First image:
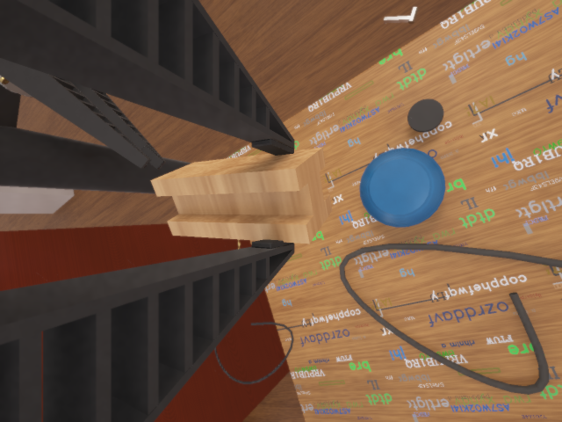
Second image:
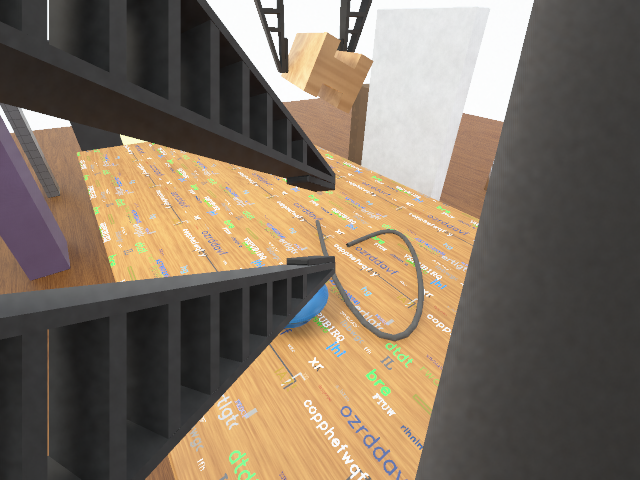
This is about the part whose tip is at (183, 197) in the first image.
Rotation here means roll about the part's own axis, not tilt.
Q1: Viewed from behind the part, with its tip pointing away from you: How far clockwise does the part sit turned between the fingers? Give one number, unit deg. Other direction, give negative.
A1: -25
